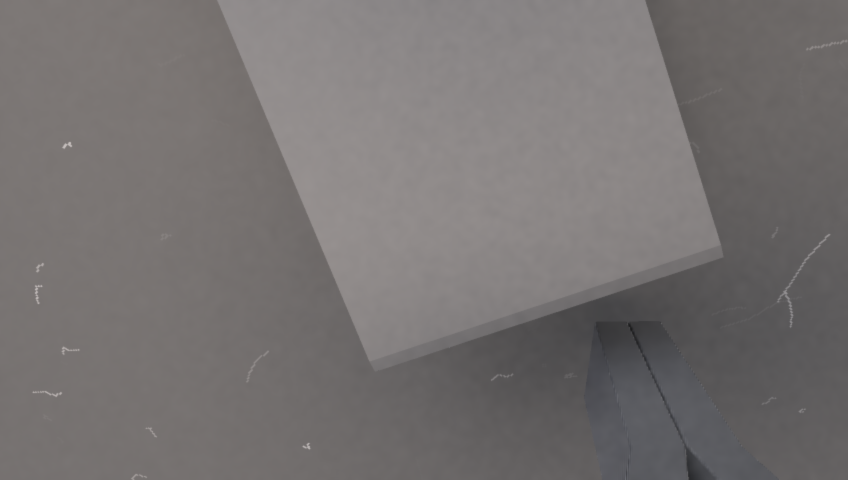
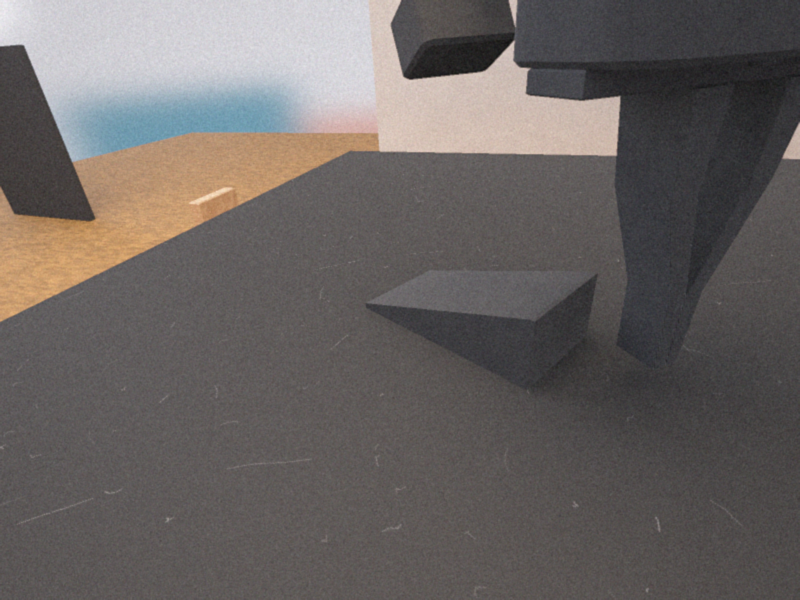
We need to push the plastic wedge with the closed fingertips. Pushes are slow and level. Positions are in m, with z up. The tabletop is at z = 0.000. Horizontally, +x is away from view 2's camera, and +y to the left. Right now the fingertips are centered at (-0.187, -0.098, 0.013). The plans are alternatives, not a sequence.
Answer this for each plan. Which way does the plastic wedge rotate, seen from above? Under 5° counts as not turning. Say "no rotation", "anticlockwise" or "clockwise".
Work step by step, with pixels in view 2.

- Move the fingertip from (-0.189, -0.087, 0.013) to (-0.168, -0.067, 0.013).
Center of mass: (491, 310)
Path: (616, 357) to (546, 329)
The line of the push goes through the center of mass.
That leaves almost no lever to turn it.
Answer: no rotation

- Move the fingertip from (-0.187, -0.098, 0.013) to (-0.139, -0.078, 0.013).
Center of mass: (491, 310)
Path: (645, 352) to (553, 293)
Looking along the push, its line passes 0.032 m right of the center of mass.
Pushing on the right turns it counterclockwise.
Answer: anticlockwise

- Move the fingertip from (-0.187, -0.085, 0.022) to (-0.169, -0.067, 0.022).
Center of mass: (491, 310)
Path: (614, 333) to (551, 310)
The line of the push goes through the center of mass.
That leaves almost no lever to turn it.
Answer: no rotation

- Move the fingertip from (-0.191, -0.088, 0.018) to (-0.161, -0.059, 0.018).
Center of mass: (491, 310)
Path: (625, 350) to (525, 311)
Looking along the push, its line passes 0.001 m left of the center of mass.
That leaves almost no lever to turn it.
Answer: no rotation

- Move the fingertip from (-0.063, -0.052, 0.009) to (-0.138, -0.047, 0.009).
Center of mass: (491, 310)
Path: (474, 243) to (486, 303)
Looking along the push, its line passes 0.001 m right of the center of mass.
The fingertip meets that side 42° from head-on, so it slides along it, and the force ends up right of the center of mass.
That turns it counterclockwise.
Answer: anticlockwise

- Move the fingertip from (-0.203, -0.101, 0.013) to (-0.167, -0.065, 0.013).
Center of mass: (491, 310)
Path: (675, 380) to (542, 327)
The line of the push goes through the center of mass.
That leaves almost no lever to turn it.
Answer: no rotation
